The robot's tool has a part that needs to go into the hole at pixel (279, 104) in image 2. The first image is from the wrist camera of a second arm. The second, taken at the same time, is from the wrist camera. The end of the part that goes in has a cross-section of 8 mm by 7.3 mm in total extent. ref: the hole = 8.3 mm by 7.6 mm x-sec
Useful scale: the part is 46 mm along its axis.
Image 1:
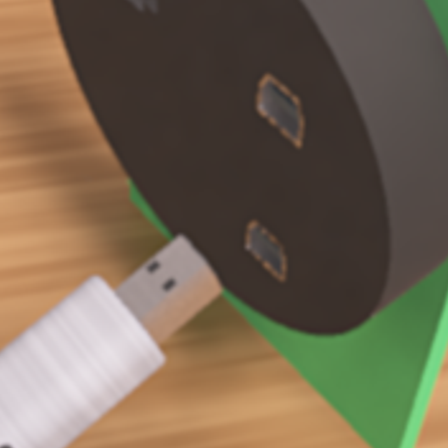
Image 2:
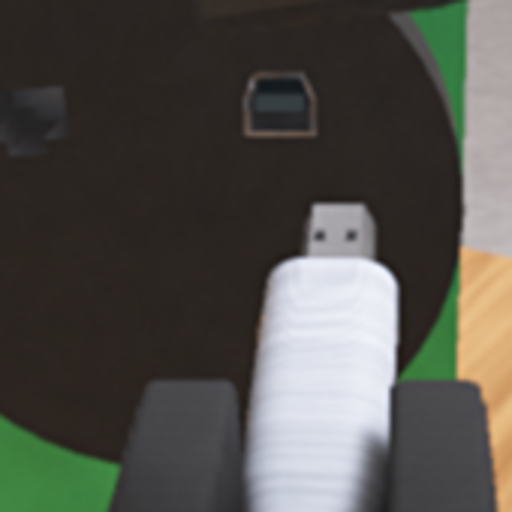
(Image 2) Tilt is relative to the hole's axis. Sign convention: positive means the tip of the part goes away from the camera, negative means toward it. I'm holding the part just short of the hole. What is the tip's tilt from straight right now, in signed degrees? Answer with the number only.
-17
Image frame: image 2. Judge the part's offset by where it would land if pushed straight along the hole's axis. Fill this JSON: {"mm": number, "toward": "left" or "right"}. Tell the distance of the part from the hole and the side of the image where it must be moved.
{"mm": 10.0, "toward": "left"}
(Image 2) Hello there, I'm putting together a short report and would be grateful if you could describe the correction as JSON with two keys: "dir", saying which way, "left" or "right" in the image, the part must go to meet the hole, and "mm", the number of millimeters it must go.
{"dir": "left", "mm": 10.0}
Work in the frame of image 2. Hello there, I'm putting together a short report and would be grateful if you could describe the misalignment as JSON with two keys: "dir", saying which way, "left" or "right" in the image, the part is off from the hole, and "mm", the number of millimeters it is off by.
{"dir": "right", "mm": 10.0}
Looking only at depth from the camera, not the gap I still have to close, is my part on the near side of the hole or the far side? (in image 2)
It's on the far side.
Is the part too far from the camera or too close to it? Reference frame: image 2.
Too far from the camera, by 6.5 mm.
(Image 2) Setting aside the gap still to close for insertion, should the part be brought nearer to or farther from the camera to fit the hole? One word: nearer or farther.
nearer
